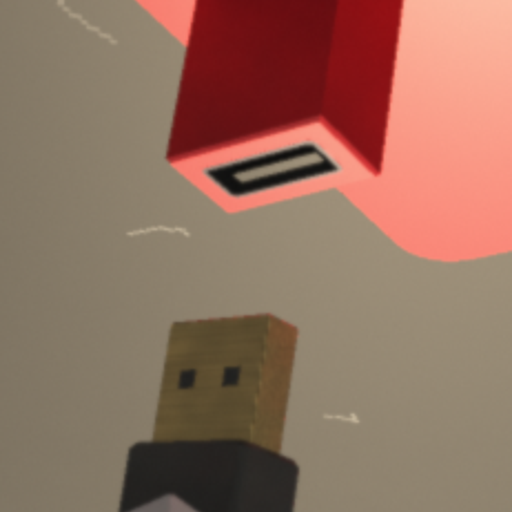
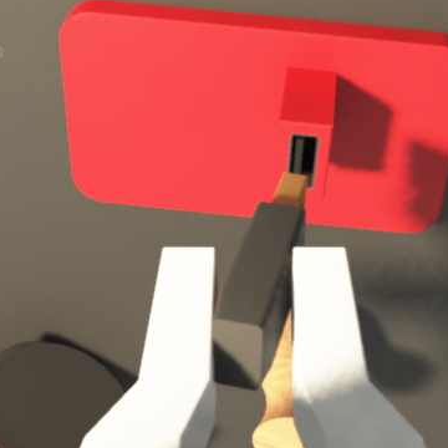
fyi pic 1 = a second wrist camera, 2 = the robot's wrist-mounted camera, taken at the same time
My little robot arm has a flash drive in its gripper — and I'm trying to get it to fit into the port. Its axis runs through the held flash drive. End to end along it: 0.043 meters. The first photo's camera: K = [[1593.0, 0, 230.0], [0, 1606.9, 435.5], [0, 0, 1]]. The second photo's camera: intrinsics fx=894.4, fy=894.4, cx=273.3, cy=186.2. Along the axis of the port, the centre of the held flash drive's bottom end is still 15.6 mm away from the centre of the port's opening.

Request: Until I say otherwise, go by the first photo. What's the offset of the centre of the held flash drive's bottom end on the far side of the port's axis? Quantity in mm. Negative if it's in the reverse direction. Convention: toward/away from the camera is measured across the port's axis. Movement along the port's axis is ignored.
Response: 2.0
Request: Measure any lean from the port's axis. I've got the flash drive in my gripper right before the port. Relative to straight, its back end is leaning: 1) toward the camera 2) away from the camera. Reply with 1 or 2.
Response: 2
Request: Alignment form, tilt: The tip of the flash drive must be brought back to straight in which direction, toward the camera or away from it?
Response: The tip must be brought back 10° away from the camera.
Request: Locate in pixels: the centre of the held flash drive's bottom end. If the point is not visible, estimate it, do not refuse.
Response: (234, 324)
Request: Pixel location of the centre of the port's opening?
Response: (271, 170)
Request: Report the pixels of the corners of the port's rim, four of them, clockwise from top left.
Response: (204, 171), (311, 142), (339, 169), (234, 196)
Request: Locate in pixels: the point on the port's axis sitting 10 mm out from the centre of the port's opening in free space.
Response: (256, 263)
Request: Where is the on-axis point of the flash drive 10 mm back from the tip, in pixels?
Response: (217, 430)
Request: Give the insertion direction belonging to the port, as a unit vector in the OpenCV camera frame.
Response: [0.15, -0.92, 0.38]
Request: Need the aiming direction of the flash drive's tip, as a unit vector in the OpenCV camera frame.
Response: [0.15, -0.97, 0.21]
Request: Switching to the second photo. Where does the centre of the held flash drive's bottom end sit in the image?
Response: (293, 201)
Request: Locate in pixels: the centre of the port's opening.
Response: (302, 161)
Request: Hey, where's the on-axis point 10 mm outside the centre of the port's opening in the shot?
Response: (299, 192)
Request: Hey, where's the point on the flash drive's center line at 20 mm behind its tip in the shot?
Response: (270, 264)
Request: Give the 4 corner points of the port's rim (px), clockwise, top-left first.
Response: (292, 134), (317, 137), (311, 187), (288, 184)
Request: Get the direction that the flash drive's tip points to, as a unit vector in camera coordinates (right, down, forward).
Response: [0.21, -0.50, 0.84]
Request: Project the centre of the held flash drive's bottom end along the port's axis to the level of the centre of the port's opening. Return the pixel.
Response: (299, 152)
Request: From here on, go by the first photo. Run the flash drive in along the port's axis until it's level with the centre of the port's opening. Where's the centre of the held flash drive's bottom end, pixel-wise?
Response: (258, 179)
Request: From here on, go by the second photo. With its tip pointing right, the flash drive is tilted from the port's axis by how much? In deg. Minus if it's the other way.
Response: 8
